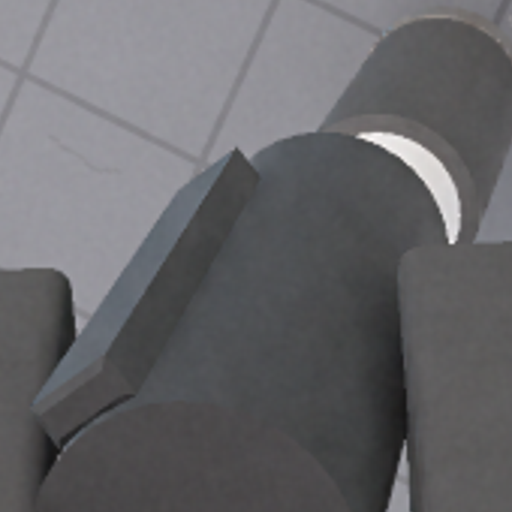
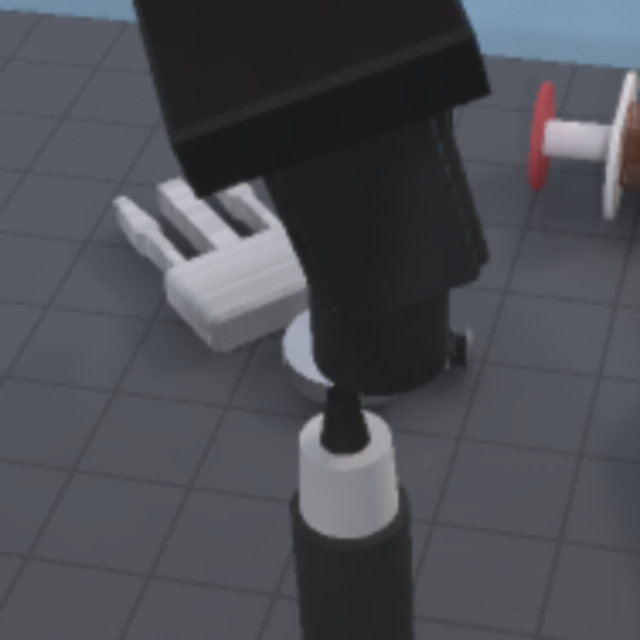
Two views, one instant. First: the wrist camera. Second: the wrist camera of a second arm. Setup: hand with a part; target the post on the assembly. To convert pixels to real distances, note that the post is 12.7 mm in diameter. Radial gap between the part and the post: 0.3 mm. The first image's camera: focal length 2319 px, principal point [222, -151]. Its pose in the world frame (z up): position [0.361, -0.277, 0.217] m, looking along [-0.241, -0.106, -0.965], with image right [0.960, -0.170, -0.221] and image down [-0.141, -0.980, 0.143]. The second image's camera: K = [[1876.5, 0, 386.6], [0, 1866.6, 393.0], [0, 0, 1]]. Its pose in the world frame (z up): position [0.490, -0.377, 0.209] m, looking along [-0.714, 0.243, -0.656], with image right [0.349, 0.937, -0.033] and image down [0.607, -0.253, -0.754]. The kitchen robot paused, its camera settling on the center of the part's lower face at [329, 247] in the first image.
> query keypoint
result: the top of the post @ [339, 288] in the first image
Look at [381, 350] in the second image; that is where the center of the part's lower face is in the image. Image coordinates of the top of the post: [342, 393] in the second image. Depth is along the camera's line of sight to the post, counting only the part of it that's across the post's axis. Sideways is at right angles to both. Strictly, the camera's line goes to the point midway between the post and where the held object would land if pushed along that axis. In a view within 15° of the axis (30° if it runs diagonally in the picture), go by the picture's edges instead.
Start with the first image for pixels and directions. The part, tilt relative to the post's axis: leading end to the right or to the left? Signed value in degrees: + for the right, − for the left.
-2
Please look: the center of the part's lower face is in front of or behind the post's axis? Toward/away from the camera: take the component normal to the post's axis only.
In front
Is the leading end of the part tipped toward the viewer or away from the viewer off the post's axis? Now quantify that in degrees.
Away, 1 degree
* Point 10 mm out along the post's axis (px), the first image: [313, 336]
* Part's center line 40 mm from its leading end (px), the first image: [226, 488]
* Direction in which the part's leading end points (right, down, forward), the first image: [0.18, -0.14, 0.97]
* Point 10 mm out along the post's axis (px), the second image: [338, 329]
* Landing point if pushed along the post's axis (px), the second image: [382, 389]
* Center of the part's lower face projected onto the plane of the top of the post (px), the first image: [344, 221]
